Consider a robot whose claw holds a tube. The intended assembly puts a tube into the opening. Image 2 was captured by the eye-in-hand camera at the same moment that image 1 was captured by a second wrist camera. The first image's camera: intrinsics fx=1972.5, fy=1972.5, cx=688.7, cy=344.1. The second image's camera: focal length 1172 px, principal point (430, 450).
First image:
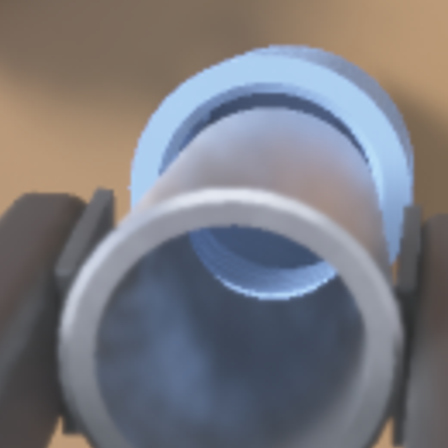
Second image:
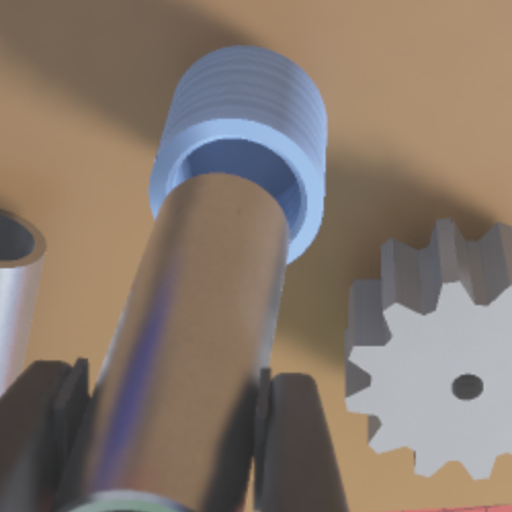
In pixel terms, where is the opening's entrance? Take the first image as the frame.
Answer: (271, 195)

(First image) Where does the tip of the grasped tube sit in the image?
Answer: (273, 214)

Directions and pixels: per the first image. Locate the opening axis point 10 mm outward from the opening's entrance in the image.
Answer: (263, 206)

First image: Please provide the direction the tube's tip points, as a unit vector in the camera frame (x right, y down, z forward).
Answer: [-0.17, -0.18, 0.97]

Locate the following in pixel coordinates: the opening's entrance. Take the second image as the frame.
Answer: (236, 200)

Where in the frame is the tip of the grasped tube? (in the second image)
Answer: (223, 234)

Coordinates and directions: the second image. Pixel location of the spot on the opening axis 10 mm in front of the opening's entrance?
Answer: (231, 231)

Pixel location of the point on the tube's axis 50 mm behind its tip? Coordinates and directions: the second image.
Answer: (169, 440)

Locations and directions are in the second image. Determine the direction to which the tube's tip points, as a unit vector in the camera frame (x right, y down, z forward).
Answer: [-0.01, -0.63, 0.78]

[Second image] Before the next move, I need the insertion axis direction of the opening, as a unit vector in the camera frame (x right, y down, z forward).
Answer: [-0.05, -0.63, 0.77]

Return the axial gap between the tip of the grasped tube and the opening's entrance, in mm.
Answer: 12 mm

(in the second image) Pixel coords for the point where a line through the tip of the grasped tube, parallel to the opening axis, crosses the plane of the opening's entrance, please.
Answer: (230, 197)

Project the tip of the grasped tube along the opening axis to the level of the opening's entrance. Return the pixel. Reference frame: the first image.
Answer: (282, 200)

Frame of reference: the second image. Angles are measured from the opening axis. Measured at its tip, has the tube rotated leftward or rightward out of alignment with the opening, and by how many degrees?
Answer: Rightward, 2°

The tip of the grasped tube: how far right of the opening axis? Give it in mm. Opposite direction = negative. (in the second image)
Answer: -1

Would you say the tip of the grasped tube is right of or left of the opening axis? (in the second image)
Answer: left
